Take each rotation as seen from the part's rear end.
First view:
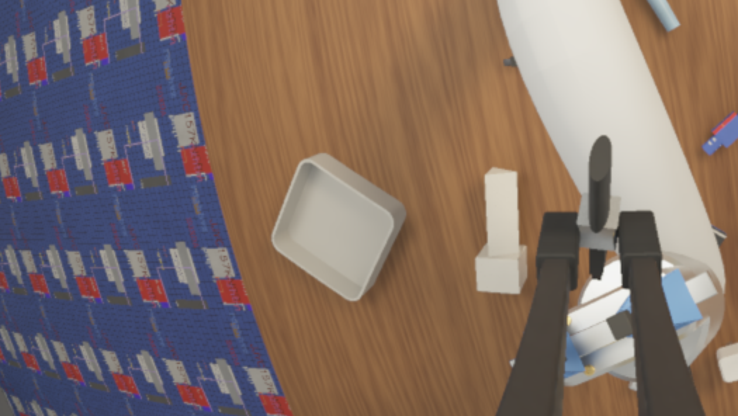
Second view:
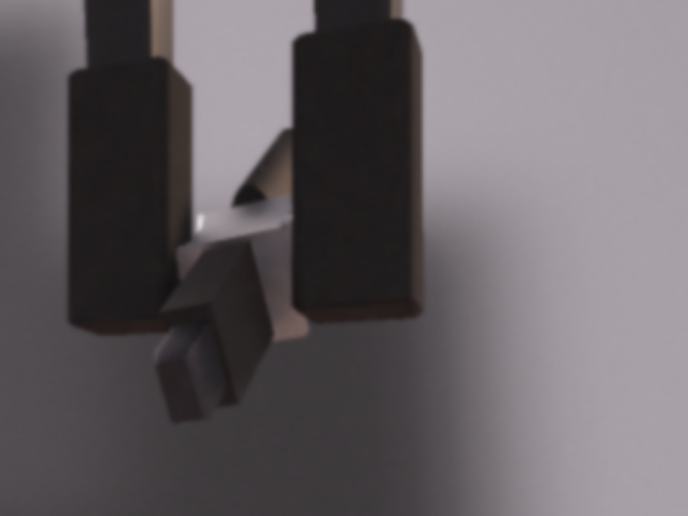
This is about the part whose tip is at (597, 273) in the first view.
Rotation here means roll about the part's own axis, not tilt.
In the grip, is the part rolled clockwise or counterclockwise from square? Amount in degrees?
Clockwise, 8 degrees

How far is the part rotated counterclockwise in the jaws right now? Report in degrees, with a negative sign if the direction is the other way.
-8

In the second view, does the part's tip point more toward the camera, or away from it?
Toward
